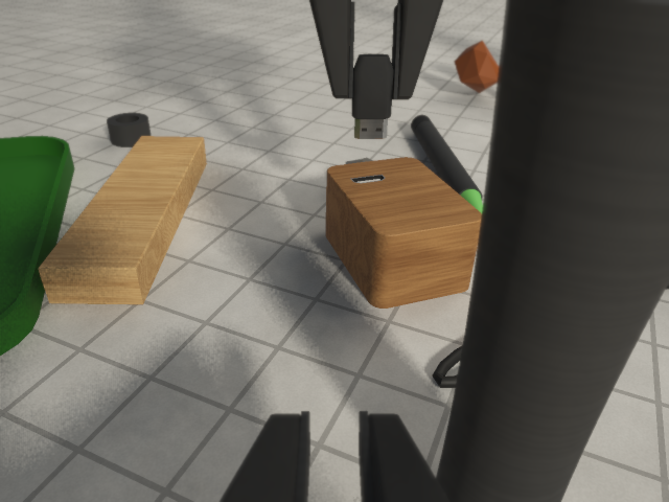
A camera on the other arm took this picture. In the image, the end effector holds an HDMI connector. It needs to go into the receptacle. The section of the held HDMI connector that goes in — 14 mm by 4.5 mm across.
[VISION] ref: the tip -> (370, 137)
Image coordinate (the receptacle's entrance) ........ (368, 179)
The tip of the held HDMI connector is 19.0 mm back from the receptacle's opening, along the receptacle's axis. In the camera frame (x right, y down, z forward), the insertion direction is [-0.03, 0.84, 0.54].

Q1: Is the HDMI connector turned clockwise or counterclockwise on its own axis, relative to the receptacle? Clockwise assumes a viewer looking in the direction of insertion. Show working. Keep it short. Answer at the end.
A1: Across its tip, its midline runs from (354, 137) to (386, 137)
Matched to the receptacle, that would run from (355, 139) to (385, 136)
So it's rolled about 17° clockwise
=> Clockwise
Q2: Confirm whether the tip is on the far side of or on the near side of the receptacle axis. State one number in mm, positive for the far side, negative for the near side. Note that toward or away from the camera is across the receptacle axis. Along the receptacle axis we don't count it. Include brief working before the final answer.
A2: Tip at (370, 137), receptacle at (368, 179)
Gap along the axis ≈ 19.0 mm
Pushed straight in, it lands at (367, 178)
Its miss has a component of 1.1 px to the far side
Scale that way ≈ 0.96 px/mm
Offset = 1.1 / 0.96 = 1.1 mm
=> 1.1
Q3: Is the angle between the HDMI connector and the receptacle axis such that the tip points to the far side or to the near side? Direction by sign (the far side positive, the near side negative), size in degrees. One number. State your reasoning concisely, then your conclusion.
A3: If it were straight, the HDMI connector would be seen about 69° from end-on
It's seen about 72° from end-on
Its tail end leans 72 - 69 = 3° to the far side, so its tip points to the near side
=> -3
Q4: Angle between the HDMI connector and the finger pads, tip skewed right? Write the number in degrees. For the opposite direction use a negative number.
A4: 1
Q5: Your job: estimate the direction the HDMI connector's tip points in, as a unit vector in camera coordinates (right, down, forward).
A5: [-0.01, 0.87, 0.49]
